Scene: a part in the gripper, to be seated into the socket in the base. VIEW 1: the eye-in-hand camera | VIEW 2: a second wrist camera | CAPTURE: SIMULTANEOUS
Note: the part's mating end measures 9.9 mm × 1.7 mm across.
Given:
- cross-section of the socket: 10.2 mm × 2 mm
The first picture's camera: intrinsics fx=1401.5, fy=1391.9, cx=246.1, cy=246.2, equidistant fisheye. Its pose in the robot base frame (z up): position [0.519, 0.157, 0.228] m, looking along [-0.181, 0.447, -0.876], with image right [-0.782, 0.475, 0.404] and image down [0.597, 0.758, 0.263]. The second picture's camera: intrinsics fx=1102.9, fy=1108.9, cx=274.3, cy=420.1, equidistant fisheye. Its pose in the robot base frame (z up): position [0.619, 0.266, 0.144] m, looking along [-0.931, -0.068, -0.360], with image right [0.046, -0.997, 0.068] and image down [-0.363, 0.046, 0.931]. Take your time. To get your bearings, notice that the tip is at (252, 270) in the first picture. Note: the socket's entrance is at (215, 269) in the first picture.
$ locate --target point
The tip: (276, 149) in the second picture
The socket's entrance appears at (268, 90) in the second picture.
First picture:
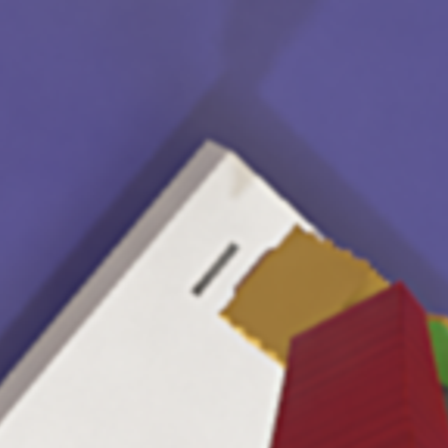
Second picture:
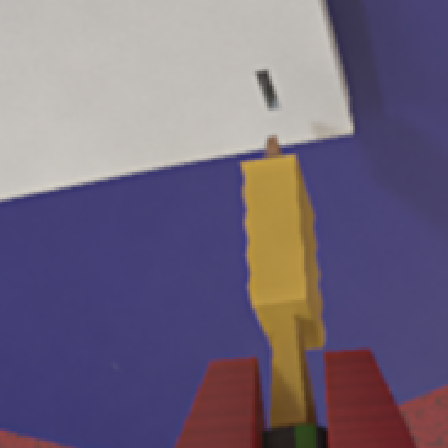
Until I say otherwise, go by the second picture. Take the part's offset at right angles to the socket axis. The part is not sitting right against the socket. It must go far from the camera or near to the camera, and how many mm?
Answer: Near to the camera, by 3.1 mm.
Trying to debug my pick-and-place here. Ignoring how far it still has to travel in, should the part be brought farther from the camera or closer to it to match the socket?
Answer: Closer
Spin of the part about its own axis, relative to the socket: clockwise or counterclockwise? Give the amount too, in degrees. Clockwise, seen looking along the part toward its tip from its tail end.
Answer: Clockwise, 1°
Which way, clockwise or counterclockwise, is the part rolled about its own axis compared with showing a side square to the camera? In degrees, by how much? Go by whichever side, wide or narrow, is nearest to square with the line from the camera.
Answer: Counterclockwise, 8°
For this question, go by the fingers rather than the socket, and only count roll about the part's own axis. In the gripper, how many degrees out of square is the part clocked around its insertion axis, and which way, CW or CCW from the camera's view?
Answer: 6° CCW
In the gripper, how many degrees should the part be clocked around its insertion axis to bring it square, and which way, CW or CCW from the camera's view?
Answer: 6° CW
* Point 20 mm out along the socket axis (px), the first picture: (270, 308)
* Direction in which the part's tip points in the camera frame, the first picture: [-0.41, -0.26, 0.87]
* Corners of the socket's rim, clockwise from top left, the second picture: (254, 71), (267, 69), (281, 108), (268, 110)
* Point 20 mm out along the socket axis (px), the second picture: (277, 200)
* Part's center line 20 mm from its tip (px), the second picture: (285, 265)
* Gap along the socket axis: 9.0 mm
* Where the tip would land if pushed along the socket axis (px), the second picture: (272, 102)
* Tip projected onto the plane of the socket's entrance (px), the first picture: (228, 253)
